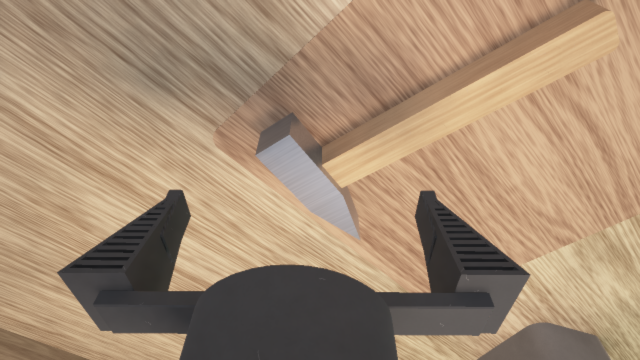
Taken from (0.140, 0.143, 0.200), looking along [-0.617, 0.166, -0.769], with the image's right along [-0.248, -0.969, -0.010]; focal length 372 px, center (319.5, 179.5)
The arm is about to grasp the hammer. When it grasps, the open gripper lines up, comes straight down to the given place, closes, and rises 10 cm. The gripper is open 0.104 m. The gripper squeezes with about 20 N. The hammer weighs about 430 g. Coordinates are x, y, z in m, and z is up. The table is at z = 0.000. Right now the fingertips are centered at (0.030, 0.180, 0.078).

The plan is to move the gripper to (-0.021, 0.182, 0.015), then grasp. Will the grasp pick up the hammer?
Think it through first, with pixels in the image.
Open fingertips: (247, 193) and (403, 193)
Their height above the table: 0.015 m
Way in: clear.
The fingers overlap it by 0.010 m from their tips.
Width at the pads: 0.036 m
Once gripped, the pads press on it about 10° from head-on.
Weight: about 430 g
Center of mass: (324, 169), 0.018 m horizontally from the middle of where it's gripped
The pads can hold that.
Answer: Yes.
